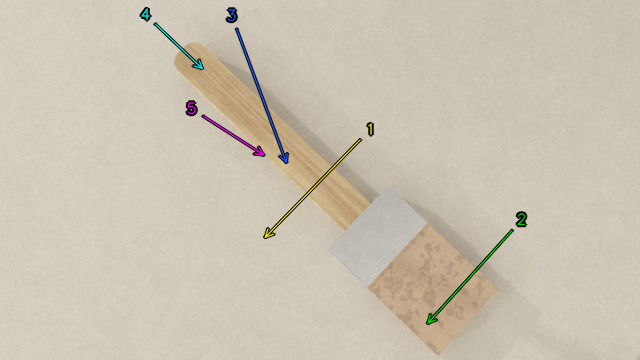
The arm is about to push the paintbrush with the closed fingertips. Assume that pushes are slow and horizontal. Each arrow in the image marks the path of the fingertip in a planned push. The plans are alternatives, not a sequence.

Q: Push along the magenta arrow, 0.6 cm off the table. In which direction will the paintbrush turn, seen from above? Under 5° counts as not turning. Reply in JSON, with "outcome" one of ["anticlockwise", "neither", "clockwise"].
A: {"outcome": "neither"}

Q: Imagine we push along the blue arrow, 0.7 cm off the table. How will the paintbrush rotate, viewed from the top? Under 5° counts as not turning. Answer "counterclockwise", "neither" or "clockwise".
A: counterclockwise

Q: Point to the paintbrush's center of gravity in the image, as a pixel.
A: (347, 208)

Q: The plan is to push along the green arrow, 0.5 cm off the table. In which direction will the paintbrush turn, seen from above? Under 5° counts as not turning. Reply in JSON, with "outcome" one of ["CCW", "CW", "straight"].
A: {"outcome": "CW"}
